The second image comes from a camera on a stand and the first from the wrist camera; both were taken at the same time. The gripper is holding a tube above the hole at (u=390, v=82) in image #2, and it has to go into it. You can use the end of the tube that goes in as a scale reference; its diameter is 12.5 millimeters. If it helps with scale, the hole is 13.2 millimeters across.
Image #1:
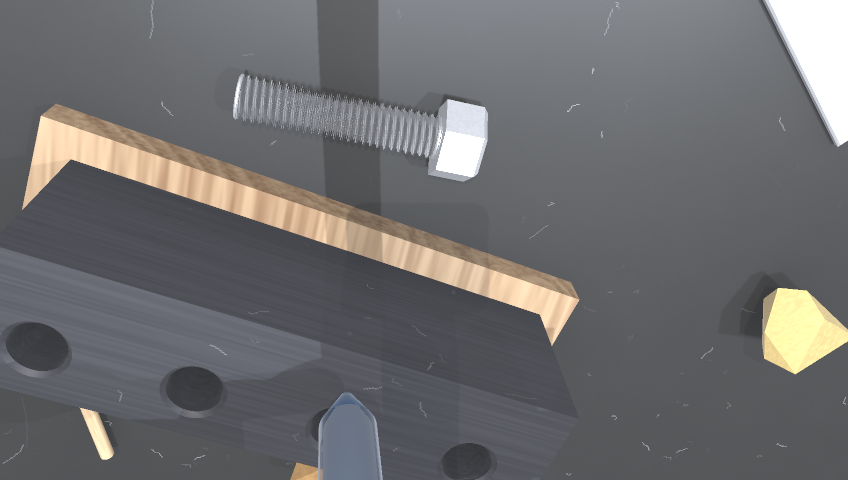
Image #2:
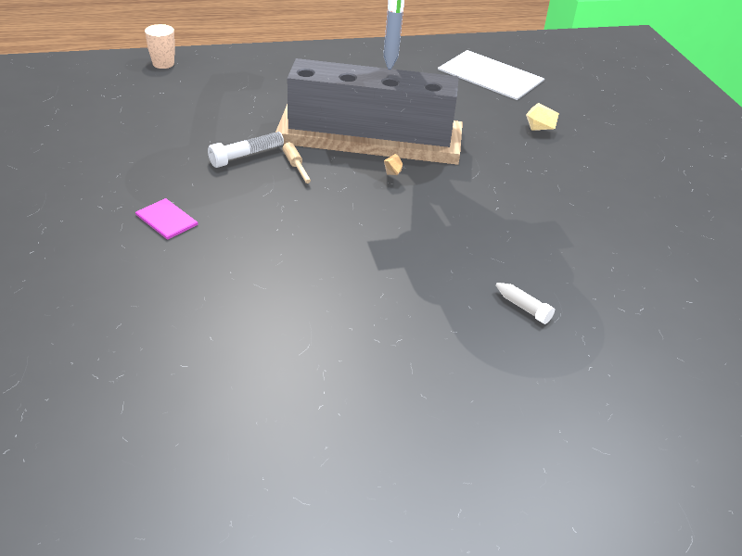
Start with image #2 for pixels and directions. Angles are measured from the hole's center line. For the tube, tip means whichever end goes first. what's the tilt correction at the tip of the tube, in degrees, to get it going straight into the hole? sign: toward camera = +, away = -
-6°
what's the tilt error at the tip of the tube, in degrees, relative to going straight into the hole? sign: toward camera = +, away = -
+6°
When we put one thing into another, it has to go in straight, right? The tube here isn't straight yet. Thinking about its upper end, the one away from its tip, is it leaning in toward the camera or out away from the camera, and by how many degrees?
Out away from the camera, 6 degrees.
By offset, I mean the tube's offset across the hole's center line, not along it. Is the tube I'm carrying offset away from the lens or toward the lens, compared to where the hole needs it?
It's offset away from the lens.
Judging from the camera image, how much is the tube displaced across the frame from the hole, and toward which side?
1.5 mm toward the left
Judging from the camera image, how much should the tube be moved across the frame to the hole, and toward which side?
1.5 mm toward the right
